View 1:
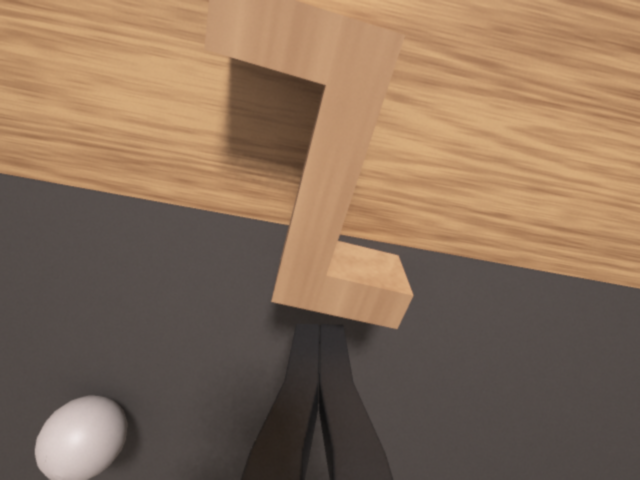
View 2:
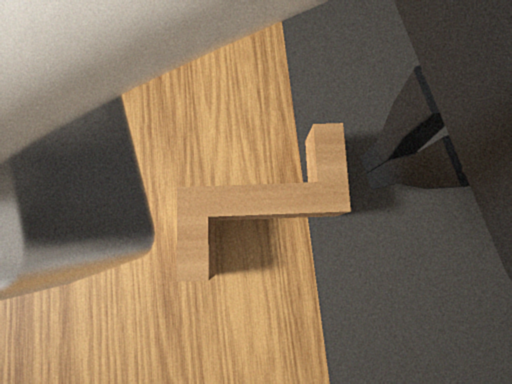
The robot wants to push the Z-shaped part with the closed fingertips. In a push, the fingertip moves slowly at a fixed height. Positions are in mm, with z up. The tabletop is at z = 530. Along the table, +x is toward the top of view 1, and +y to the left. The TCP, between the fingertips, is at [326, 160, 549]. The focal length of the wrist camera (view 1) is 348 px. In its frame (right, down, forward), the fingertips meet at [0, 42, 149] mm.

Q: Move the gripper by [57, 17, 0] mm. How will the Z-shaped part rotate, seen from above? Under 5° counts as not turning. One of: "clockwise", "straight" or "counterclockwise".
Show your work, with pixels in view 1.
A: The push goes from [319, 339] to [269, 215].
In view 1, it goes mostly up.
The center of mass is at [325, 178]. Projected to the push's height, it's at [325, 183].
The push's line passes left of the center of mass.
Pushing up, left of the center of mass, turns it clockwise.
Answer: clockwise

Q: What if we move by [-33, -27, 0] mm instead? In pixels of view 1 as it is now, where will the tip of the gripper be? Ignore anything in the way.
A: [376, 392]
